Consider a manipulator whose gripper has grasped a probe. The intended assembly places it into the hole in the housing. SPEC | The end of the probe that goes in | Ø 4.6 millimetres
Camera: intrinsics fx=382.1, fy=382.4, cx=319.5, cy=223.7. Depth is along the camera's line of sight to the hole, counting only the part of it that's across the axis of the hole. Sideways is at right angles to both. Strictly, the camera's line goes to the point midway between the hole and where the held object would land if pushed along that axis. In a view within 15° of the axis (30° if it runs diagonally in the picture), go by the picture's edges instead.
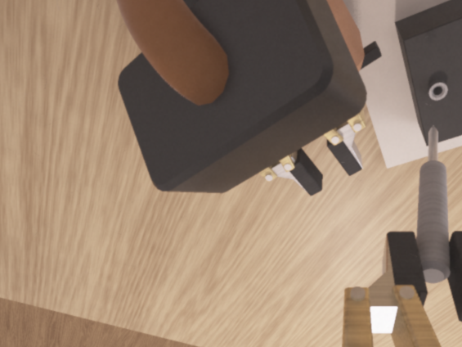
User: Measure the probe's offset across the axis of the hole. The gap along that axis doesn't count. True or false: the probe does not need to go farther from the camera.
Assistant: True
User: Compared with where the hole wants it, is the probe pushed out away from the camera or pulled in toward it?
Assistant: Pushed out
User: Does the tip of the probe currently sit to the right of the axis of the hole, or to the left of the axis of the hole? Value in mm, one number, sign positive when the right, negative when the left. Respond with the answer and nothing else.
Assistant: -10
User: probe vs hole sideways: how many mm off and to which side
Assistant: 10 mm, left
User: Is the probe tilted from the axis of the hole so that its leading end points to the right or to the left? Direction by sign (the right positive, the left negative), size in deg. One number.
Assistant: 11
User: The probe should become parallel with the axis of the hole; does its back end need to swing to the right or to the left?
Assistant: Right
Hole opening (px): x=438, y=91
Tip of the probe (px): x=433, y=125
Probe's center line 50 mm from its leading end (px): x=432, y=182
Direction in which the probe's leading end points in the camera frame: [0.21, -0.69, 0.70]
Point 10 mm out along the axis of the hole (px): x=442, y=99
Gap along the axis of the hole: 23 mm
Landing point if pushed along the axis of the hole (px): x=424, y=106
